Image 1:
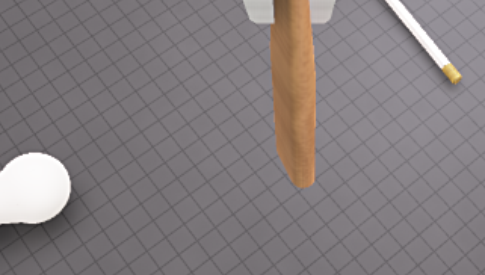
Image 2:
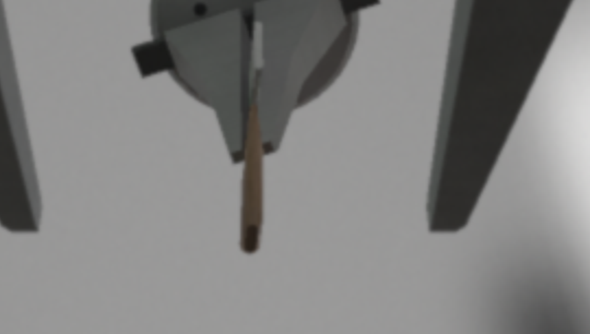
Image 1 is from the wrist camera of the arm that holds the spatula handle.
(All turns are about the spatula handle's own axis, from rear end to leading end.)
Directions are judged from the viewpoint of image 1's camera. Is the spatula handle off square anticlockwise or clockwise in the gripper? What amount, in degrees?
anticlockwise, 24°

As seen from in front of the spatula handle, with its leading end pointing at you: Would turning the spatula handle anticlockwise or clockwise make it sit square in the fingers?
anticlockwise
